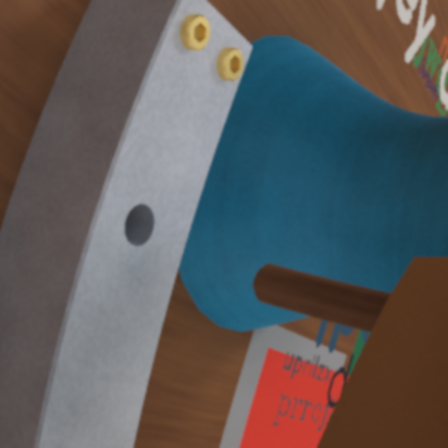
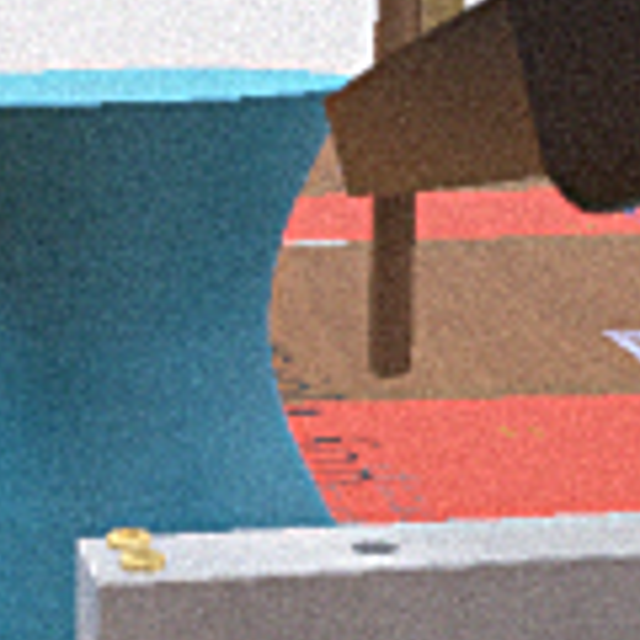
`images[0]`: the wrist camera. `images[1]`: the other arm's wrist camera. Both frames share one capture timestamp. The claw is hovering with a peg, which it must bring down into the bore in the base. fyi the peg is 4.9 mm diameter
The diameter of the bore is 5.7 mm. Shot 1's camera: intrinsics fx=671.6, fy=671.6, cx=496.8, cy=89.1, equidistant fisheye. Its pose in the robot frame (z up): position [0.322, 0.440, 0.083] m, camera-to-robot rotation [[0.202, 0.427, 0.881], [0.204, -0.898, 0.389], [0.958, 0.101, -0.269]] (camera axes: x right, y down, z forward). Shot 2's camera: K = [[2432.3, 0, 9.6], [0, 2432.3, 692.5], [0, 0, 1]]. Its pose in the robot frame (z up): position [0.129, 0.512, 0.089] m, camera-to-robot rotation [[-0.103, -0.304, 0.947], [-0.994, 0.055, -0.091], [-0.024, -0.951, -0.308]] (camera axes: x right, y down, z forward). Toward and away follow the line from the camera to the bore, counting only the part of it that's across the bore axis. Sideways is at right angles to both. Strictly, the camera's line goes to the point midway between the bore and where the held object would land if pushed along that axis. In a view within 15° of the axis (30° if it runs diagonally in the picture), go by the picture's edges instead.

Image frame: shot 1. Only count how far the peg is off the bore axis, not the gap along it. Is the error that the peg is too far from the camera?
Yes

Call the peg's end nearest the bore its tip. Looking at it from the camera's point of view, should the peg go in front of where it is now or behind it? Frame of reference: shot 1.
front

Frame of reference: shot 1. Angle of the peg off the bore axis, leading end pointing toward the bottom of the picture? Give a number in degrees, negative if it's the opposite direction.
0

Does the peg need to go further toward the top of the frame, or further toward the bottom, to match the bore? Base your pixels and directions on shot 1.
Further toward the top
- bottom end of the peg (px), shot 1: [261, 281]
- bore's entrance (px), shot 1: [139, 225]
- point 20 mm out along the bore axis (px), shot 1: [258, 260]
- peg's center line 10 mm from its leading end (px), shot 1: [331, 300]
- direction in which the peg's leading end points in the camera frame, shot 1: [-0.96, -0.10, 0.27]
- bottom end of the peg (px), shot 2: [389, 376]
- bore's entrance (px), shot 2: [374, 548]
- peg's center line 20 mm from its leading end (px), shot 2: [393, 194]
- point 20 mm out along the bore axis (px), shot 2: [378, 371]
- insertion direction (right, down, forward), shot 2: [0.02, 0.95, 0.31]
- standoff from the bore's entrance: 18.7 mm
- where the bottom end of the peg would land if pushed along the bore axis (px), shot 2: [385, 539]
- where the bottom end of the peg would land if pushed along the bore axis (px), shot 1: [151, 247]
